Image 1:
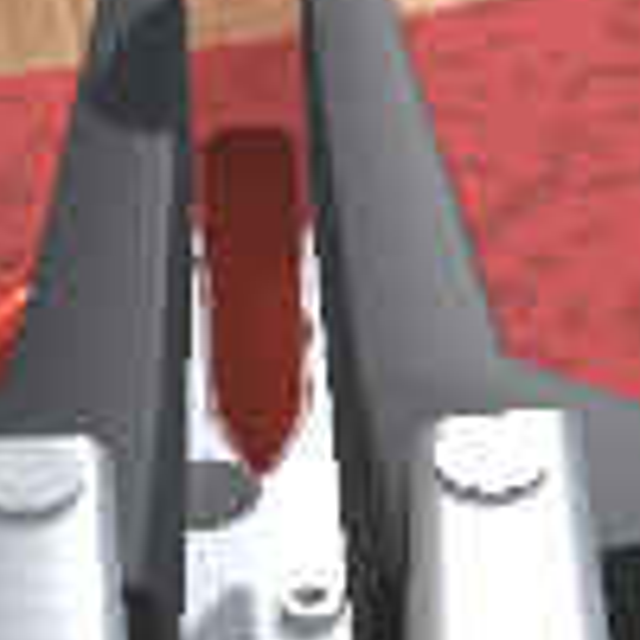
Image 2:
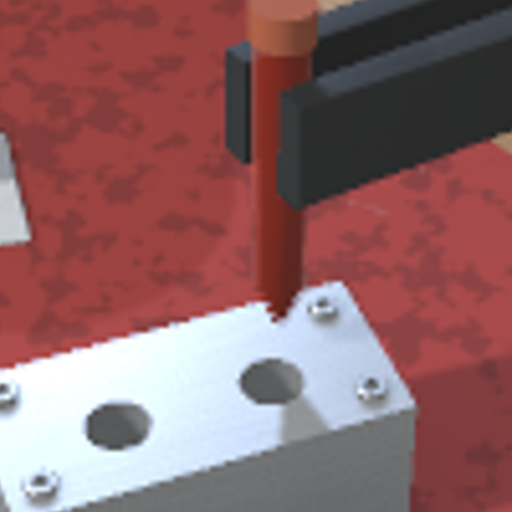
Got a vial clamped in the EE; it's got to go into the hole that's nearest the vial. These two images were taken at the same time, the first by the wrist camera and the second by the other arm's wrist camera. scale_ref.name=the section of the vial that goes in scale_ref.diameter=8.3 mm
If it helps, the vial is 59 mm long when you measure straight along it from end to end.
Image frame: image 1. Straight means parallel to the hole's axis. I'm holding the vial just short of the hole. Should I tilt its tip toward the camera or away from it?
Toward the camera.
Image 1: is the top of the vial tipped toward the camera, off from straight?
yes
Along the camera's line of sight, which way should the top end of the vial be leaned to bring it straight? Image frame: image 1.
Away from the camera
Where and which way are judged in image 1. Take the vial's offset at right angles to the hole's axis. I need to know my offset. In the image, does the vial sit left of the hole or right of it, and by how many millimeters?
Right of it, 5 mm
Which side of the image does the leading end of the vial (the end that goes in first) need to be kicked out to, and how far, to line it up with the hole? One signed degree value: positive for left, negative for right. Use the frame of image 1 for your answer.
-3.4°
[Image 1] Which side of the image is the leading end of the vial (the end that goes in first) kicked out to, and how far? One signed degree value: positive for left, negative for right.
3.4°
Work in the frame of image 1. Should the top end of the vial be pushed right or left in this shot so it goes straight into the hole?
Left.
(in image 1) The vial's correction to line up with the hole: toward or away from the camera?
Away
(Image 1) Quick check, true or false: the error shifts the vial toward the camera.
True
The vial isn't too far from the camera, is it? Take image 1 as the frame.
No, it isn't.
